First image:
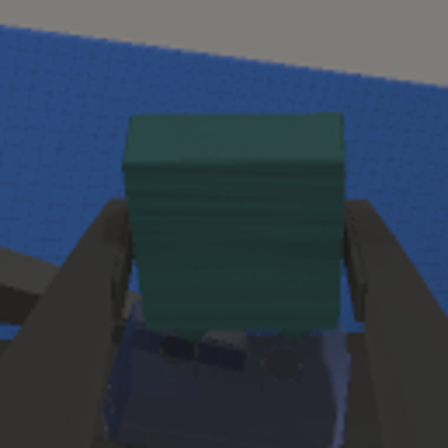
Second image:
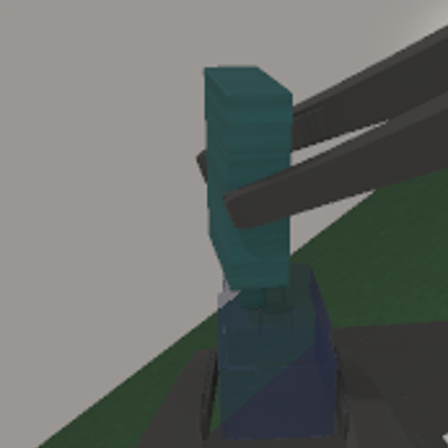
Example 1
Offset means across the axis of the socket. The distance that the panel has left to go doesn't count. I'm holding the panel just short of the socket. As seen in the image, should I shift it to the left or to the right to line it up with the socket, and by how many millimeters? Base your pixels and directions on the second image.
To the right, 5.7 mm
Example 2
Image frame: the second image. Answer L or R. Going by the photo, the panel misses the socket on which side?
L
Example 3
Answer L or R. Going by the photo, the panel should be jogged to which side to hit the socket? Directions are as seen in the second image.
R
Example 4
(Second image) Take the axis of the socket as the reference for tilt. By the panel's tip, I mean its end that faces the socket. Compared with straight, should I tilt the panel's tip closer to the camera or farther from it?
Closer to the camera.
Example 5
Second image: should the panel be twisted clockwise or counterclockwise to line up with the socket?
clockwise
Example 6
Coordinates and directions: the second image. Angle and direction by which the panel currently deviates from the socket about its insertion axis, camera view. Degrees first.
8° counterclockwise
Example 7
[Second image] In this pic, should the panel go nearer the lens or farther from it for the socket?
Nearer
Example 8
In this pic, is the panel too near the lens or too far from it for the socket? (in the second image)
Too far
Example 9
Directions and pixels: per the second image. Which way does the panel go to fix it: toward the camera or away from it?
Toward the camera, 1.2 mm.
